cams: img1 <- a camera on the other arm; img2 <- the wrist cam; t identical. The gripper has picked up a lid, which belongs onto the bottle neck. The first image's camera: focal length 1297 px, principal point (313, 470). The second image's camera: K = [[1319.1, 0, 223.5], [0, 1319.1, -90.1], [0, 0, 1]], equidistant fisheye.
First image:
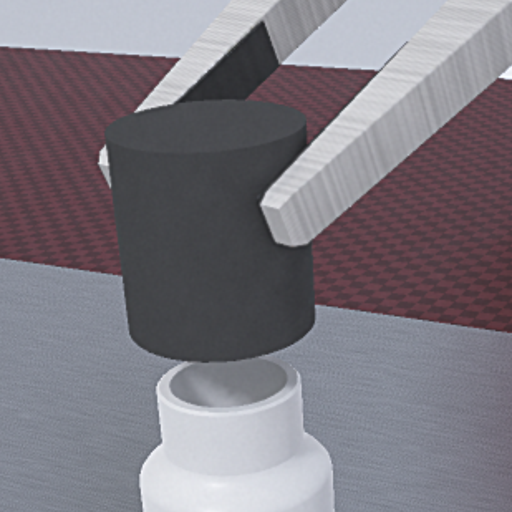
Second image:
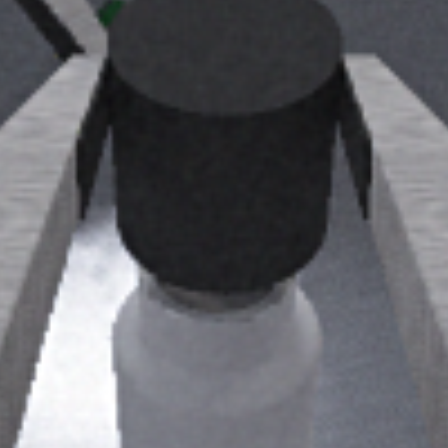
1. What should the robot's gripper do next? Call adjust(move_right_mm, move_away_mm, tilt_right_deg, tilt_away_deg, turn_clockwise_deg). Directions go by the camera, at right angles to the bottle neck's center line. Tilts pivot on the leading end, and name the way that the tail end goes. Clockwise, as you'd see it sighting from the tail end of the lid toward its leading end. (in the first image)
adjust(0.2, -0.6, 0, 0, 0)
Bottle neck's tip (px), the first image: (228, 380)
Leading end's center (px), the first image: (222, 324)
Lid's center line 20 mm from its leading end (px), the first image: (212, 200)
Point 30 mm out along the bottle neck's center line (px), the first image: (213, 198)
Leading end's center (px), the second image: (222, 217)
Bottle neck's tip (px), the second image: (217, 263)
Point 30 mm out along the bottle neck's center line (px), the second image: (219, 104)
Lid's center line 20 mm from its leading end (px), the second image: (223, 107)
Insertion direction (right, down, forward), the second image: [-0.01, 0.85, 0.52]
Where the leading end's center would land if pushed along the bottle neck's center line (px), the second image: (221, 264)
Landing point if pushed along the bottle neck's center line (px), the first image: (227, 379)
